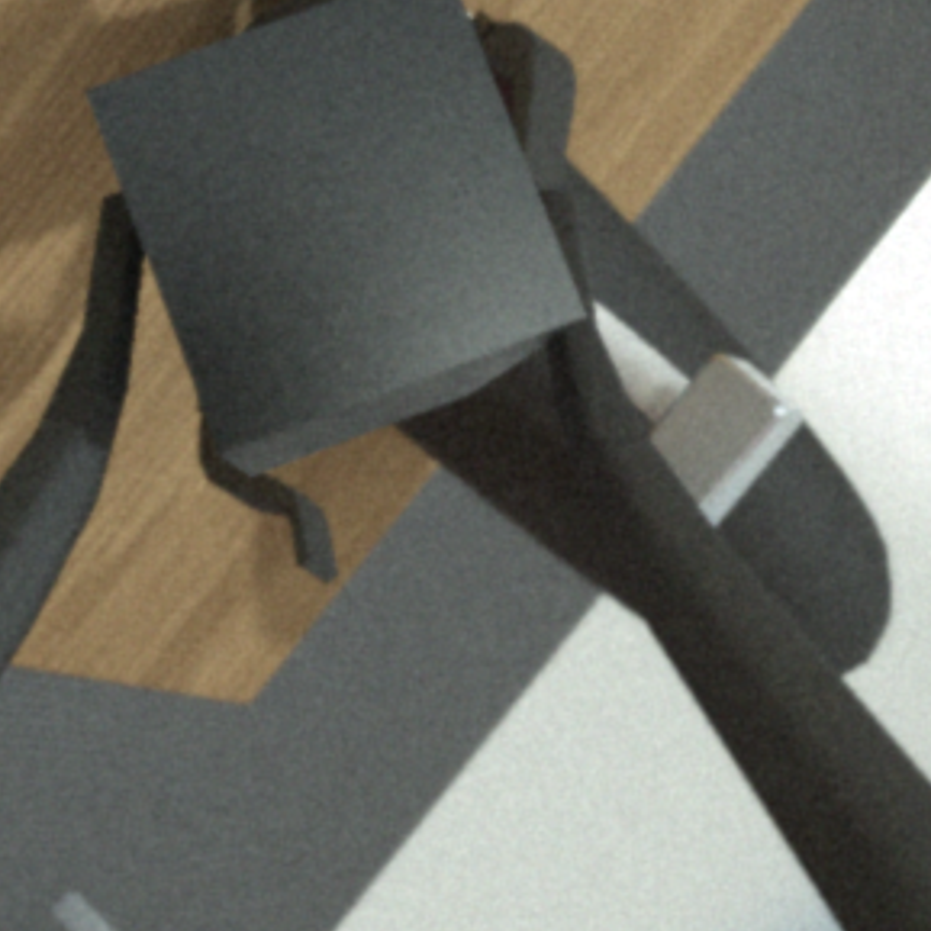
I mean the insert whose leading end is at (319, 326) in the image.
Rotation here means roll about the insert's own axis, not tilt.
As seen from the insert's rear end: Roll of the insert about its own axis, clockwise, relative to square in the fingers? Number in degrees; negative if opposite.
-21
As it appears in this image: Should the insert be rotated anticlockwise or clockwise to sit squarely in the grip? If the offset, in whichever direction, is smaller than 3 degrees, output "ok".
Clockwise
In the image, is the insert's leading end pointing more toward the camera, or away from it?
Away
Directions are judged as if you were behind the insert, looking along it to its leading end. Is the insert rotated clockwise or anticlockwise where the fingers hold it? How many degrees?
Anticlockwise, 21 degrees
